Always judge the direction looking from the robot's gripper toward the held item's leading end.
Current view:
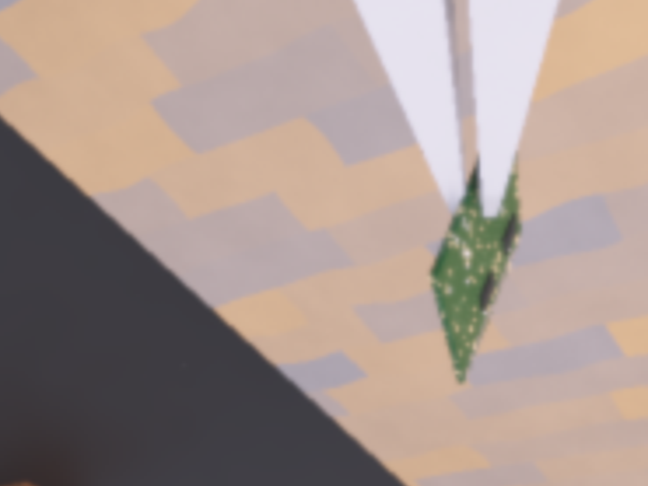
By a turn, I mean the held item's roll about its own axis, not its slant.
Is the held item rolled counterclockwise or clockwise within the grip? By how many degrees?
clockwise, 19°
